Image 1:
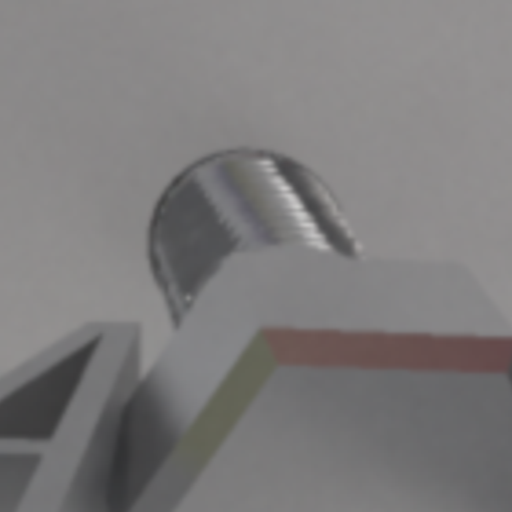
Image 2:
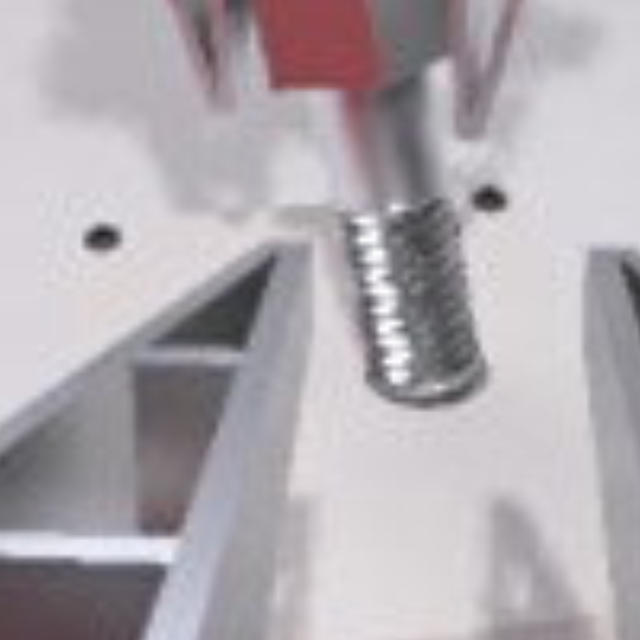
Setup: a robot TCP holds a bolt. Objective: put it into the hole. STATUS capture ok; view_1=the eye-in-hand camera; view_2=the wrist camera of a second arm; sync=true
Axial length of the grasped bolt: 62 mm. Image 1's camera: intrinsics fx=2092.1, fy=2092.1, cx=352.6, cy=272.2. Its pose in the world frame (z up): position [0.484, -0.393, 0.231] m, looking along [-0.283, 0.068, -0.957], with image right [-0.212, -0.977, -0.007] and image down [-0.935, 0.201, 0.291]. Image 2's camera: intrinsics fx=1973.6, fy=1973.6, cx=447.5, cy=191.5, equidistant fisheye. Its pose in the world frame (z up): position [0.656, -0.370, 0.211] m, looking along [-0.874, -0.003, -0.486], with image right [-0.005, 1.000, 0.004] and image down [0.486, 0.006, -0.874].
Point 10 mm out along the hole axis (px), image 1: (240, 281)
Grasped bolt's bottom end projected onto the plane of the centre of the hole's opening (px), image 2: (425, 375)
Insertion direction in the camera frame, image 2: [0.00, 0.87, 0.49]
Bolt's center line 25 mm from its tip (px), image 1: (285, 337)
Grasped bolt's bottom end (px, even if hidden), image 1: (246, 240)
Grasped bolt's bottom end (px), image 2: (425, 367)
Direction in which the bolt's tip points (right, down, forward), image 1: [-0.16, -0.29, 0.94]
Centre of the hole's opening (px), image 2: (426, 371)
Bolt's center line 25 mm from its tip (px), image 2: (392, 201)
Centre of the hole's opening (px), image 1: (247, 246)
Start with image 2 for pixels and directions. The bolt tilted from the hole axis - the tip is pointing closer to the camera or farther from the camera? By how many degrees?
3 degrees closer
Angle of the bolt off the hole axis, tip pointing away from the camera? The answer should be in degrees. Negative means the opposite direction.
-3
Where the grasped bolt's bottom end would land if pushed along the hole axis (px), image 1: (247, 235)
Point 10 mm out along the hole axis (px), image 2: (426, 308)
